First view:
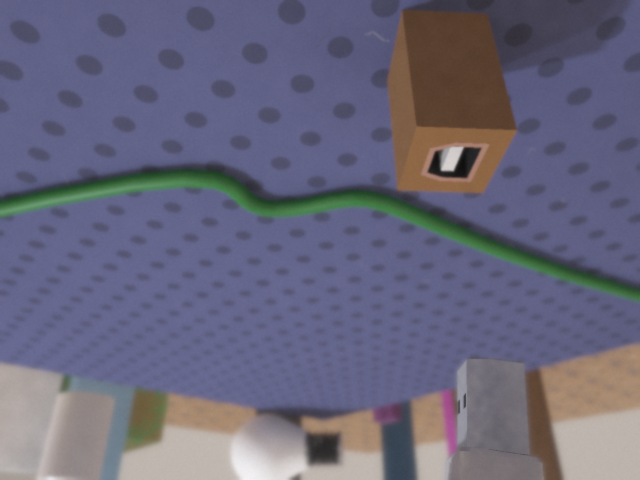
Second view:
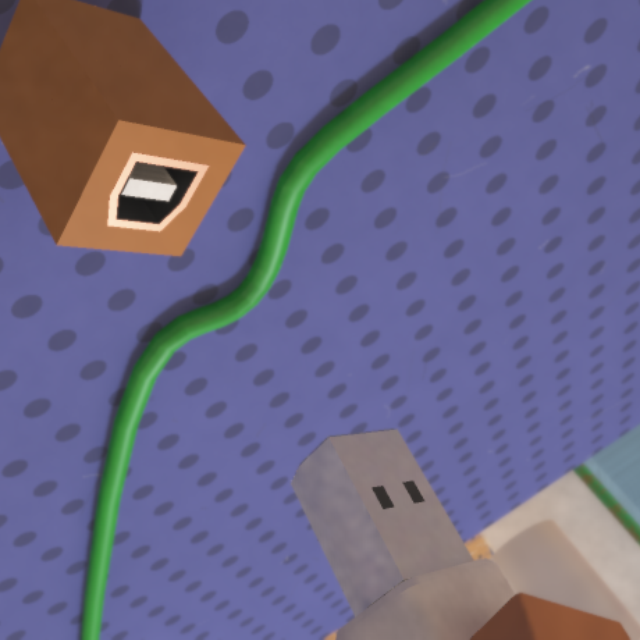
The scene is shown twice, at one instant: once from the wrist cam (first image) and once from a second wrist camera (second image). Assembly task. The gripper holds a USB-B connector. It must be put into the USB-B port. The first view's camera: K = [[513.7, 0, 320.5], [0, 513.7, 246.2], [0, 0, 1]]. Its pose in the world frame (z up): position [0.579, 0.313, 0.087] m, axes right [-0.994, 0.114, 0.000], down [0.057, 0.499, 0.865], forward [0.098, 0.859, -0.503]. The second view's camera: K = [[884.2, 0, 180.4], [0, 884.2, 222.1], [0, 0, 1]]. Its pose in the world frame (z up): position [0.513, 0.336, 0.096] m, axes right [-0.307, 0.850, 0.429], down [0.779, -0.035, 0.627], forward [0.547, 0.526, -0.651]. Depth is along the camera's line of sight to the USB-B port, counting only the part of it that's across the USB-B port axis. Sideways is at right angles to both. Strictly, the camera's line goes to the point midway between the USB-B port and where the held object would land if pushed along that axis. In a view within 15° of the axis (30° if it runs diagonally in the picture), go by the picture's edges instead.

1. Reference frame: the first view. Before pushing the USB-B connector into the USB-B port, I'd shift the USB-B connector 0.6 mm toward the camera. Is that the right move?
Not yet. Swing the USB-B connector's tail end 8 degrees right and 3 degrees away from the camera, pivoting on its tip. Turn it 3 degrees clockwise, as seen from its tail end. Then make that move, and slide it straight in.
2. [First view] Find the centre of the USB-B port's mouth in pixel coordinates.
(452, 162)
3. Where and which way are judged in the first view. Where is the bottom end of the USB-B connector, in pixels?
(488, 367)
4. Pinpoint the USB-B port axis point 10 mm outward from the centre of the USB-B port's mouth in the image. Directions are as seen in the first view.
(460, 210)
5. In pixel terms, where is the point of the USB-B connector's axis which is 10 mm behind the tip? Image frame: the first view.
(489, 441)
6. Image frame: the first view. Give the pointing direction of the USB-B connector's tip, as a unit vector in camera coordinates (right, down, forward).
[0.14, -0.85, 0.50]
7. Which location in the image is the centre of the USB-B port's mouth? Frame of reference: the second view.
(152, 194)
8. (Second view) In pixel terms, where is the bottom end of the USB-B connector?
(337, 454)
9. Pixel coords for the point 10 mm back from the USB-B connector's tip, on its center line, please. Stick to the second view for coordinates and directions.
(398, 569)
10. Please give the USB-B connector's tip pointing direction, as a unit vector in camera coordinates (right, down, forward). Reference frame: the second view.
[-0.36, -0.73, 0.58]
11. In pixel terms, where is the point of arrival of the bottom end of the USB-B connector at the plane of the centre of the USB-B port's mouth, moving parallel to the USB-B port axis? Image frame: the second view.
(158, 191)
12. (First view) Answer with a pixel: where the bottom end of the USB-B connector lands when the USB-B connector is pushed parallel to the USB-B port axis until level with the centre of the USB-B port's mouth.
(454, 164)
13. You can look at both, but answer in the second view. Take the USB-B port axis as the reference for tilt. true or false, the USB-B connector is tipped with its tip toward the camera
true
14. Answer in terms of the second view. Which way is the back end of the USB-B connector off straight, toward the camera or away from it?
Away from the camera, by 5°.
